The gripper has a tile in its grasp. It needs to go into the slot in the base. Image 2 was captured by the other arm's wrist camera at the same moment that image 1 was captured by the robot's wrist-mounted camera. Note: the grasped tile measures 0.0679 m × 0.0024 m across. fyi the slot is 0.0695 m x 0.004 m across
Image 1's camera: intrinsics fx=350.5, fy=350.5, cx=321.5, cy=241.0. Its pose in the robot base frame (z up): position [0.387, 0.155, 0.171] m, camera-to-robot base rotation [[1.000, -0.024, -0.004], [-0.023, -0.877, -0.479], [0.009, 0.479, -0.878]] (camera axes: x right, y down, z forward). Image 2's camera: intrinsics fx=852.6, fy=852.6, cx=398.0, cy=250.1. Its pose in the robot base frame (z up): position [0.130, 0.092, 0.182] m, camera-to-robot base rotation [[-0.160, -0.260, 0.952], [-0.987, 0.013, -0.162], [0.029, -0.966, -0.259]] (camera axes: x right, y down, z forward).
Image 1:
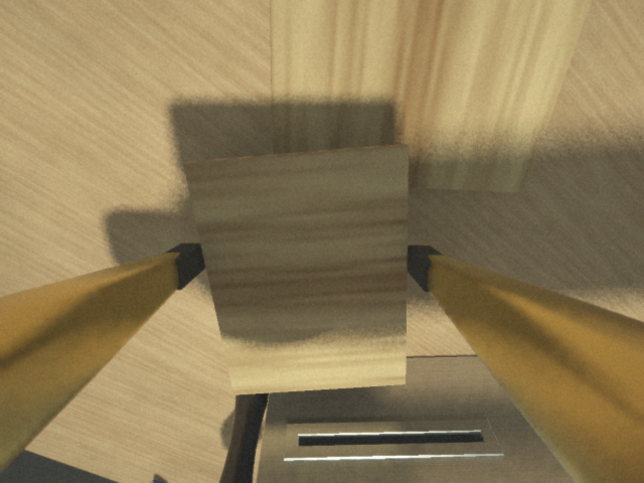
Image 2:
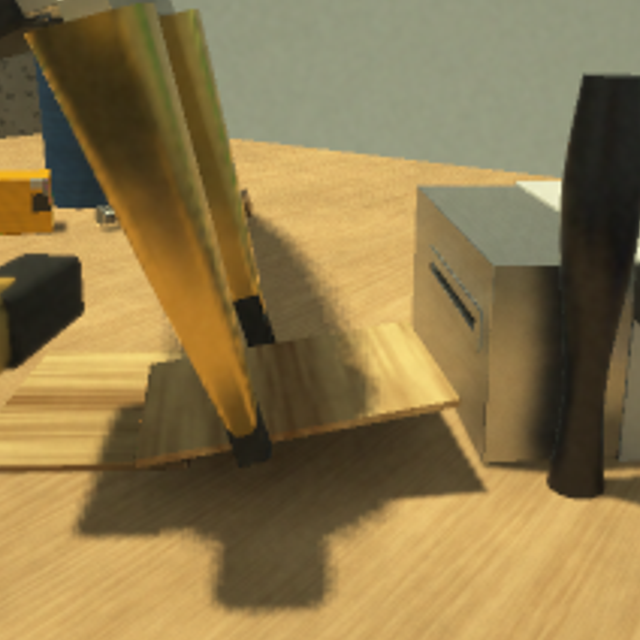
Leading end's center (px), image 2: (431, 358)
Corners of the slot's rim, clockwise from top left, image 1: (298, 435), (480, 431), (484, 441), (298, 445)

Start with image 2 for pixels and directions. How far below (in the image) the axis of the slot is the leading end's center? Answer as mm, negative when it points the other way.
22.3

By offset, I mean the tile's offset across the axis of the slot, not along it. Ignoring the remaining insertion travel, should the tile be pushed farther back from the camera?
Yes.
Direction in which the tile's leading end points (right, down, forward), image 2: [0.97, -0.15, 0.18]
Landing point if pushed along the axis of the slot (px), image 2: (465, 357)
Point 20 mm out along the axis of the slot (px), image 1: (394, 403)

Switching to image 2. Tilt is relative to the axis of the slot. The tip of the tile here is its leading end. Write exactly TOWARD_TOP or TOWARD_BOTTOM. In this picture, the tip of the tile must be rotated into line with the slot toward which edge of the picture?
TOWARD_BOTTOM
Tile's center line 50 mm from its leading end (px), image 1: (307, 275)
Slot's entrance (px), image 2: (450, 292)
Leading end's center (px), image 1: (319, 387)
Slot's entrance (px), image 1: (390, 438)
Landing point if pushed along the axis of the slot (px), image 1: (319, 406)
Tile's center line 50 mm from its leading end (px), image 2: (278, 385)
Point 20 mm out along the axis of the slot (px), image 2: (394, 293)
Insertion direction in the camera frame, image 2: [0.99, -0.01, 0.16]
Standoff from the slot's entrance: 11.5 mm

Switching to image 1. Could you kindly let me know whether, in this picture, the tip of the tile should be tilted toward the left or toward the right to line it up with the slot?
The tip should be tilted toward the left.

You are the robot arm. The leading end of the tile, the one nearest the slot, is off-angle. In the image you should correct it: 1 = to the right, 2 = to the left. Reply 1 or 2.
2
